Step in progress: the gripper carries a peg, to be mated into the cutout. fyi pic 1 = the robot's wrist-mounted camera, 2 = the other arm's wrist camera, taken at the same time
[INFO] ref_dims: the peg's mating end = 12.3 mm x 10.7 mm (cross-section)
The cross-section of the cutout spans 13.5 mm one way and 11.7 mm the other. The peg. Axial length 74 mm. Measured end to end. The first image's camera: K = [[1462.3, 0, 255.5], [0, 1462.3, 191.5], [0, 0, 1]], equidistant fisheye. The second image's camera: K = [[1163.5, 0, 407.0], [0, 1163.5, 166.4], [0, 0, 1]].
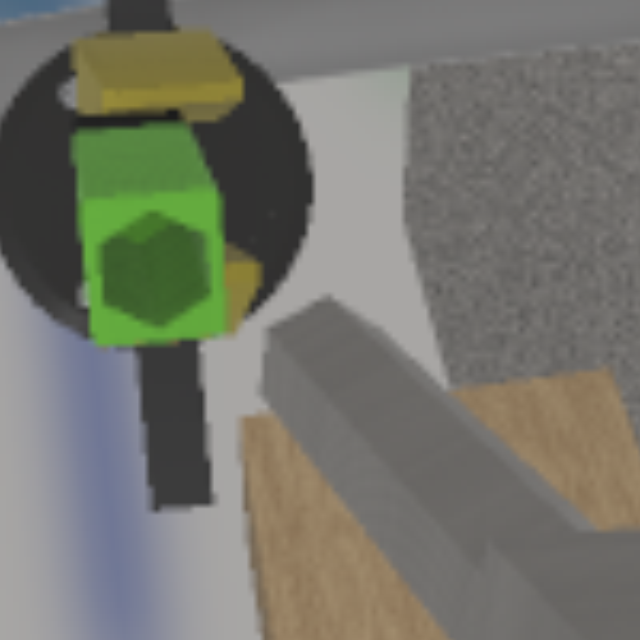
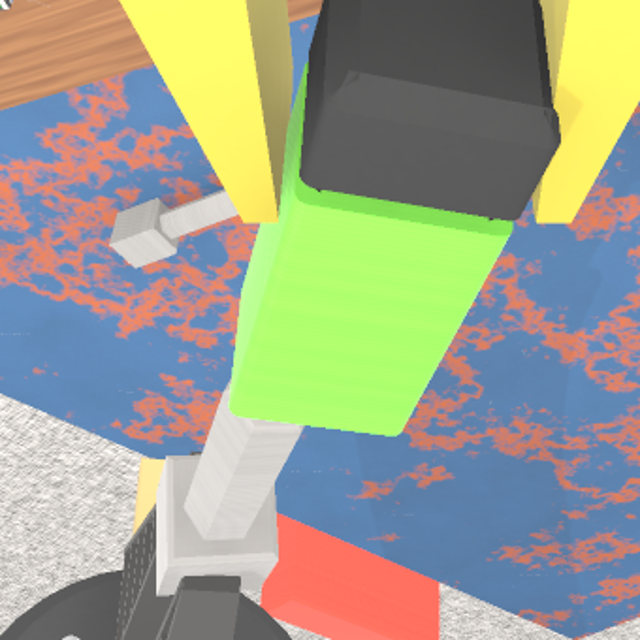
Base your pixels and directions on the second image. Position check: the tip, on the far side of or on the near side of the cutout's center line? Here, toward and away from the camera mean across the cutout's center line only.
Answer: far side
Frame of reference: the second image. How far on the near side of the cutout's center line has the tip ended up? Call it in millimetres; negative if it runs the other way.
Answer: -11.9
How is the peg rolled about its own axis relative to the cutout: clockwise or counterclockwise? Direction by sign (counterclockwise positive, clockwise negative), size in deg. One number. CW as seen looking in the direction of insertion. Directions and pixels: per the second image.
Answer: -8.9
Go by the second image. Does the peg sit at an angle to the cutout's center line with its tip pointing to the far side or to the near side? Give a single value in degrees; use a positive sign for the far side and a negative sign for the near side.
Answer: -7.7
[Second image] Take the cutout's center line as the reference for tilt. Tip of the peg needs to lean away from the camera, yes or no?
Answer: Yes
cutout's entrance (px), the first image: (155, 270)
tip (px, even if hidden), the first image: (317, 358)
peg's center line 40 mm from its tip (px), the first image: (509, 565)
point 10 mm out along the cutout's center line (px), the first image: (163, 300)
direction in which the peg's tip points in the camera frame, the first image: [-0.28, -0.24, 0.93]
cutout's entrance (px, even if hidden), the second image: (319, 359)
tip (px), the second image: (274, 388)
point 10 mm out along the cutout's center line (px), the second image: (300, 408)
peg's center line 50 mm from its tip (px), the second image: (223, 503)
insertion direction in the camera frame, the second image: [0.26, -0.63, -0.73]
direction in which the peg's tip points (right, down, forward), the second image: [0.25, -0.52, -0.82]
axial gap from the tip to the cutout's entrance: 28.2 mm
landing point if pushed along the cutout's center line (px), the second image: (322, 257)
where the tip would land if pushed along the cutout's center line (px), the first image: (269, 262)
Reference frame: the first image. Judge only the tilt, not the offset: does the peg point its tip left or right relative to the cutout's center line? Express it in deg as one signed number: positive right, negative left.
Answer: -7.7
